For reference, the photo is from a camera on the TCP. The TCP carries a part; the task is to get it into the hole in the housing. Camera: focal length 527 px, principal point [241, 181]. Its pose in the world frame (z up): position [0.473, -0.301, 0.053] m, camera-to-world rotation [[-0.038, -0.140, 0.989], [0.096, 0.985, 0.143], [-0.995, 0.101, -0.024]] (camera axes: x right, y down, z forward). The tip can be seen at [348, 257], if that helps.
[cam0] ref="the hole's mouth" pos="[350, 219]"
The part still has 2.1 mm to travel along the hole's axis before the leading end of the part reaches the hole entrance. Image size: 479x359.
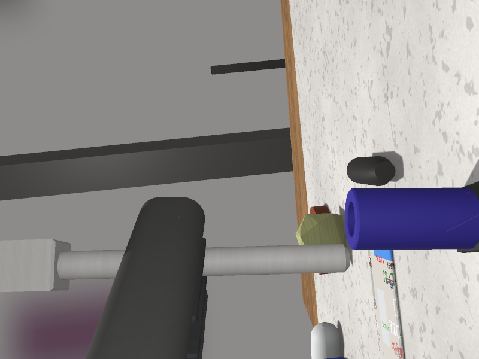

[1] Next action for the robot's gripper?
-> Shift the part 8.3 mm up in the image and 6.2 mm farther from the camera. Then slide it straight in.
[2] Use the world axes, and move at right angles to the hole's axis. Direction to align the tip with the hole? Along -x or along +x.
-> +x
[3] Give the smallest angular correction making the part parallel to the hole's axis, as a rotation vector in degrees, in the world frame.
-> [2, -1, 0]
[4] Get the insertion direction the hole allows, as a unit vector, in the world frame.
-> [-0.03, 0.09, -1.00]
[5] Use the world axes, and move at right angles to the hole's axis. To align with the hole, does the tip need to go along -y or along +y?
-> -y
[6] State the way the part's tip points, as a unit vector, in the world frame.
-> [-0.05, 0.06, -1.00]
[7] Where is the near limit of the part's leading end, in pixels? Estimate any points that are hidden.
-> [349, 258]
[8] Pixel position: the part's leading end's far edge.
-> [346, 257]
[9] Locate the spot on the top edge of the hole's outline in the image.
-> [350, 201]
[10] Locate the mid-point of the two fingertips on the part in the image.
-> [175, 257]
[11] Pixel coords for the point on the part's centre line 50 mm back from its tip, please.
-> [109, 264]
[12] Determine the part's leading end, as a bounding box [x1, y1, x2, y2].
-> [346, 248, 350, 267]
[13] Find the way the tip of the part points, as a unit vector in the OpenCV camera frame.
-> [1.00, -0.03, -0.02]
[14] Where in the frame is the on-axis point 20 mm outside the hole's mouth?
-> [260, 219]
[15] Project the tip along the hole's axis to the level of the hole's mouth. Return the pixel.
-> [358, 257]
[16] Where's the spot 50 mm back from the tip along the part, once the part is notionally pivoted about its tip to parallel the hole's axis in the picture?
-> [107, 259]
